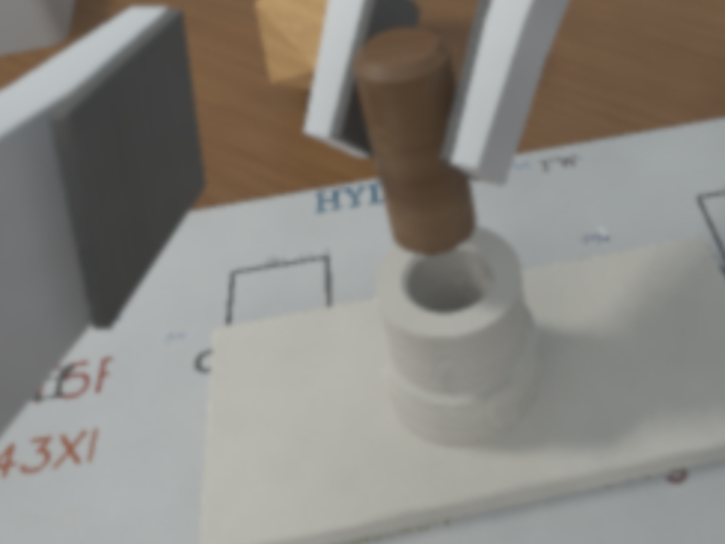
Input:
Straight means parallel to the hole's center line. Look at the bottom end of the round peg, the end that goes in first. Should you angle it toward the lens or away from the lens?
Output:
away

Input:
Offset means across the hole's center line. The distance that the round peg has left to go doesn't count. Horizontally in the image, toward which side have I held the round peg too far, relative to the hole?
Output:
The left.
